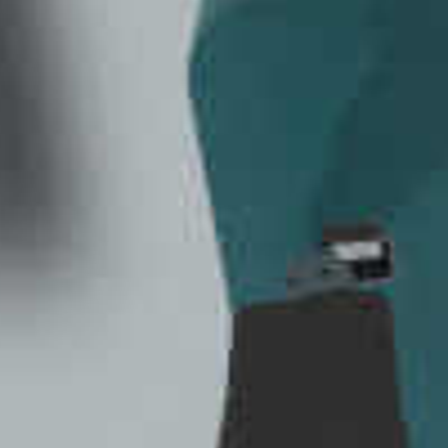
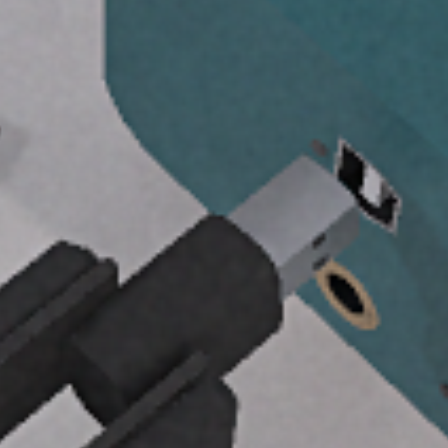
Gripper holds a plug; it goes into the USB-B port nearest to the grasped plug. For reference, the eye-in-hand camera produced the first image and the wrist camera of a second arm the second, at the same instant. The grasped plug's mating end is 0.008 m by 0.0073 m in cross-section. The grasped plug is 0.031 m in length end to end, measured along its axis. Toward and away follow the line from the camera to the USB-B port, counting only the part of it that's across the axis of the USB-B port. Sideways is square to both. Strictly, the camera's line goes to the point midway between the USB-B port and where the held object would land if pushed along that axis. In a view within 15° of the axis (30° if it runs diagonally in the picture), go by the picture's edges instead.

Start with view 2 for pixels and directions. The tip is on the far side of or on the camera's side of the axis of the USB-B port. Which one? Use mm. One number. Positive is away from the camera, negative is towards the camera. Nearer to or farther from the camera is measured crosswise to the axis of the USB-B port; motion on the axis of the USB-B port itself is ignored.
-4.2

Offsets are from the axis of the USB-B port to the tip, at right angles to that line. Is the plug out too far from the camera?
No

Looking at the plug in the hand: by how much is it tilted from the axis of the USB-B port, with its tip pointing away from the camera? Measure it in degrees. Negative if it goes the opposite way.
0
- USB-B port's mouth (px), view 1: (355, 254)
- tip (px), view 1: (318, 279)
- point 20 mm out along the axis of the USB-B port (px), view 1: (360, 338)
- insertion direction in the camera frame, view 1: [-0.03, -0.51, 0.86]
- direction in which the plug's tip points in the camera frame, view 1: [-0.03, -0.51, 0.86]
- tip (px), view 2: (333, 197)
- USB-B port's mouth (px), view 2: (366, 188)
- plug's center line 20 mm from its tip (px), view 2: (186, 319)
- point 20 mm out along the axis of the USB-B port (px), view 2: (225, 307)
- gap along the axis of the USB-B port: 5.4 mm
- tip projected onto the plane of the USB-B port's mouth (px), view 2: (371, 165)
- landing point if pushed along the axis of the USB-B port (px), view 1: (318, 258)

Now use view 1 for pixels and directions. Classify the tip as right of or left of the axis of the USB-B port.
left

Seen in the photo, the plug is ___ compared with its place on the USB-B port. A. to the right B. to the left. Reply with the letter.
B
